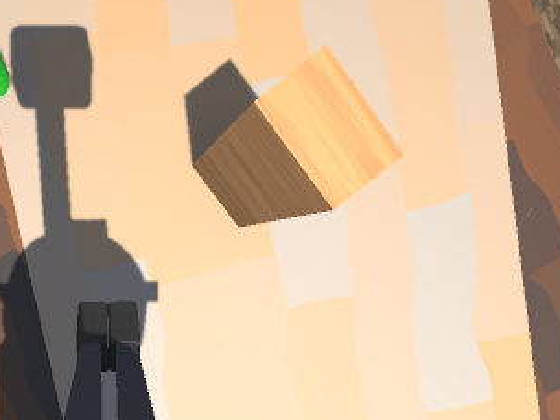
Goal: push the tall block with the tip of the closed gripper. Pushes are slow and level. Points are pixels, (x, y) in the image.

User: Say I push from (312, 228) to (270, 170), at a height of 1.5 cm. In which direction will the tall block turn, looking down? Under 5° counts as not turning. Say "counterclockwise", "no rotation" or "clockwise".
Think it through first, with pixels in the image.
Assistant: In the image, it goes mostly up.
The center of mass is at (270, 161). Projected to the push's height, it's at (243, 175).
The push's line passes right of the center of mass.
Pushing up, right of the center of mass, turns it counterclockwise.
Answer: counterclockwise
